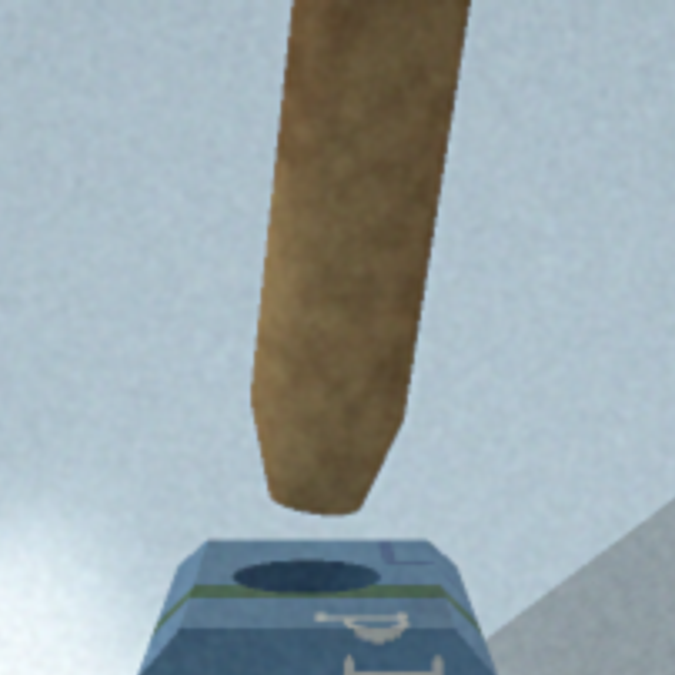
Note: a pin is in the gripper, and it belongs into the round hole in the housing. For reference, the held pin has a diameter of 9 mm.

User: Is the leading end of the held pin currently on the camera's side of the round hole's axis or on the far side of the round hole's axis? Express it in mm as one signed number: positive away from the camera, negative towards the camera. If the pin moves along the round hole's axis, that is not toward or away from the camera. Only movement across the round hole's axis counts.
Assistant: -4
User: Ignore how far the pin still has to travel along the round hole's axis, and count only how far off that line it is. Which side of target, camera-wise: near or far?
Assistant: Near.
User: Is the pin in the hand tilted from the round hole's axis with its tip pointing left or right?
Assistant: Left
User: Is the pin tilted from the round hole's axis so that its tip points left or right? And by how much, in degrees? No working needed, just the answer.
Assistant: 8 degrees left
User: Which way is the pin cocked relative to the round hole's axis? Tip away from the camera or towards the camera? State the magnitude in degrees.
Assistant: 6 degrees away
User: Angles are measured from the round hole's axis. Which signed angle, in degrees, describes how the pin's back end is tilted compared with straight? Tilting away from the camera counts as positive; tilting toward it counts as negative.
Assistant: -6°
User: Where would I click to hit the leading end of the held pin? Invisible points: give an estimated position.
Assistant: [315, 500]
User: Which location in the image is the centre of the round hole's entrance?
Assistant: [306, 576]
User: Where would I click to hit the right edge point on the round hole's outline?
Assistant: [380, 576]
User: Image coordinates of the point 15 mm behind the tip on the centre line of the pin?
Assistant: [351, 228]
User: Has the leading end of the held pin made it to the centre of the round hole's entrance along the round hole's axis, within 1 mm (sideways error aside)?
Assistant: No
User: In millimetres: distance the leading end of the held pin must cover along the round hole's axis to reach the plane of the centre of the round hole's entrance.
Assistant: 5 mm
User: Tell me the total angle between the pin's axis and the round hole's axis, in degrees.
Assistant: 10
